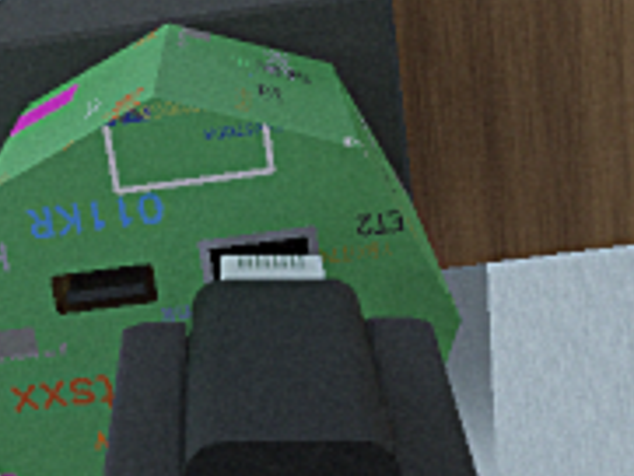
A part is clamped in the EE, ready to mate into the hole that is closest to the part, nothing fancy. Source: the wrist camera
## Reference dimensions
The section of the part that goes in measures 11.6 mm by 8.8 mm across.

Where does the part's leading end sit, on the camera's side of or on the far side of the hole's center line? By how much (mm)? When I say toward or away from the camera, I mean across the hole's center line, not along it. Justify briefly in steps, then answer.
Tip at (270, 281), hole at (261, 268)
Gap along the axis ≈ 4.8 mm
Pushed straight in, it lands at (269, 265)
Its miss has a component of 2.6 px towards the camera
Scale that way ≈ 7.67 px/mm
Offset = 2.6 / 7.67 = 0.3 mm
=> Camera's side, 0.3 mm
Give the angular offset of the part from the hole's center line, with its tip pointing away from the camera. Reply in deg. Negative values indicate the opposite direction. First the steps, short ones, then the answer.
Tip at (270, 281)
30 mm back along its center line: (281, 403)
If it were straight, that would be at (281, 403)
The difference has a component of 0.0 px towards the camera
At about 9.46 px/mm, that's 0.0 / 9.46 = 0.0 mm
Its back end leans asin(0.0 / 30) = 0° that way
=> 0
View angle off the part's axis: 23°
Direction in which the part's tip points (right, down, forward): [0.02, -0.28, 0.96]
